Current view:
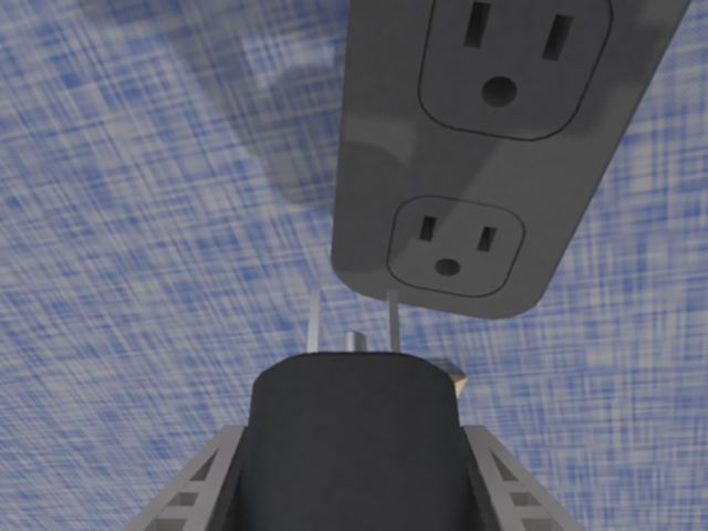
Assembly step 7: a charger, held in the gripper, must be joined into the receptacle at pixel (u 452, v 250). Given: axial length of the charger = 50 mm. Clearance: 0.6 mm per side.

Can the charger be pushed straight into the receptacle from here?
Not yet. Swing the charger's tail end 10° left, pivoting on its tip. Roll it 4° clockwise, as seen from its tail end. Move the charger 17.0 mm right and 12.5 mm farther from the camera. Then push it straight in.

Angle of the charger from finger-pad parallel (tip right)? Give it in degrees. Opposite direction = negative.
0
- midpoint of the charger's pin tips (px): (353, 317)
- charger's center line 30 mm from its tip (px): (353, 487)
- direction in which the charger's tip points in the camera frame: [0.00, -0.75, 0.66]
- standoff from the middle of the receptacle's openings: 31.4 mm
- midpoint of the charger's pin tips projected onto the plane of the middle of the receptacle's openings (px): (379, 197)
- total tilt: 10°
